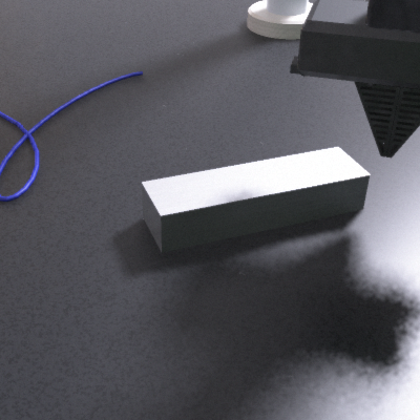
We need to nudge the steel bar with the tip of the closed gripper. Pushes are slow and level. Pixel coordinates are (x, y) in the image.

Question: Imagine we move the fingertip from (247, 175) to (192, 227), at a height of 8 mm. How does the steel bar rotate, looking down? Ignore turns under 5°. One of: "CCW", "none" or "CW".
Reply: CCW
